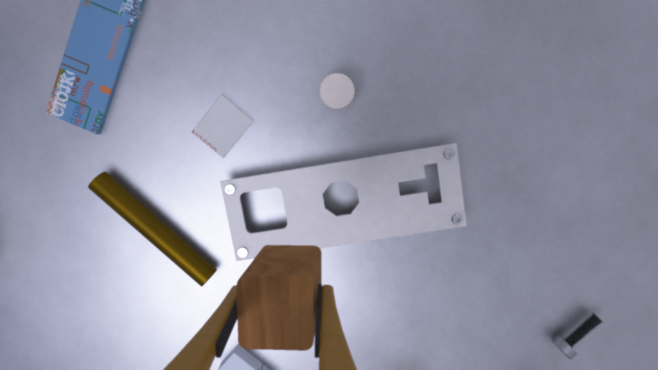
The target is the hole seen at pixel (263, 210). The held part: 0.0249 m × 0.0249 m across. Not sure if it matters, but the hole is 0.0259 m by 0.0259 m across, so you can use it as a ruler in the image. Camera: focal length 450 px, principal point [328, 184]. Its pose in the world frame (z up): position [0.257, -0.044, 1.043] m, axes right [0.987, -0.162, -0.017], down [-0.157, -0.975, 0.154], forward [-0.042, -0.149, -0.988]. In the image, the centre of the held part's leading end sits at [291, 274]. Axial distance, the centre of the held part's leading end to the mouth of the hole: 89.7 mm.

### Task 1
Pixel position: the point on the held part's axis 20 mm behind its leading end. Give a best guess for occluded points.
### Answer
[284, 292]

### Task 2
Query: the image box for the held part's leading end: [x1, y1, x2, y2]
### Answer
[260, 244, 321, 304]

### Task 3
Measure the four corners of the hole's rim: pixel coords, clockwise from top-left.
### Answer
[238, 193], [280, 186], [288, 228], [246, 234]

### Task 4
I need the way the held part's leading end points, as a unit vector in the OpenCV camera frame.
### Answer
[0.05, -0.12, 0.99]

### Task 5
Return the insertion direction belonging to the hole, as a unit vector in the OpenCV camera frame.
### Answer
[0.02, -0.15, 0.99]

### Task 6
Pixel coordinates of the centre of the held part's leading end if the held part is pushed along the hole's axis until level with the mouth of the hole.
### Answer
[306, 222]

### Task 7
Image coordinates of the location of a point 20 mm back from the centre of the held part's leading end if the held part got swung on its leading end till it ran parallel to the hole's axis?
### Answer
[285, 293]

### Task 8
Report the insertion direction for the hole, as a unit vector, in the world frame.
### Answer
[0.00, 0.00, -1.00]

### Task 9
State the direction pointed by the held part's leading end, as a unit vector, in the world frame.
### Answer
[0.03, -0.04, -1.00]

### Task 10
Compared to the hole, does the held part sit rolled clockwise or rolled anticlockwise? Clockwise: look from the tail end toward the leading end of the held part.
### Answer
Clockwise

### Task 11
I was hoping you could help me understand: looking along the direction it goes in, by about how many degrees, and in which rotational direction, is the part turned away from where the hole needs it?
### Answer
9° clockwise

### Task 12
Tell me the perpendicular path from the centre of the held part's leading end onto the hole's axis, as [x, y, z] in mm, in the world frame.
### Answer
[-24.2, 11.5, 0.0]

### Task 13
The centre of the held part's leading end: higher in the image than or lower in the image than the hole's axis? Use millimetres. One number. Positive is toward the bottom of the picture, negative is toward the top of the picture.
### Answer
7.4

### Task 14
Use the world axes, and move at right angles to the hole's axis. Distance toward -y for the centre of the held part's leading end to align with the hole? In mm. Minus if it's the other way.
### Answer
-11.5

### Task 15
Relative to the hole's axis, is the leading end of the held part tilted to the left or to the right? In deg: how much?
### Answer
Right, 2°

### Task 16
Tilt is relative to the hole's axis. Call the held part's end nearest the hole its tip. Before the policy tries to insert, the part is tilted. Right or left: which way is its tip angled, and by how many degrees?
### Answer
Right, 2 degrees

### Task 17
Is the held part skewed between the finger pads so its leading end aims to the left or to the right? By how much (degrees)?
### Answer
Right, 3°

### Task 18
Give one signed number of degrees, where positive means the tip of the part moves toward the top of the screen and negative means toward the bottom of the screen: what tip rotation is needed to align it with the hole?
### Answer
2

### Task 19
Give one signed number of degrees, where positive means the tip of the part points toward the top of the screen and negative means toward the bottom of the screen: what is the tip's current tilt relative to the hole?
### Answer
-2
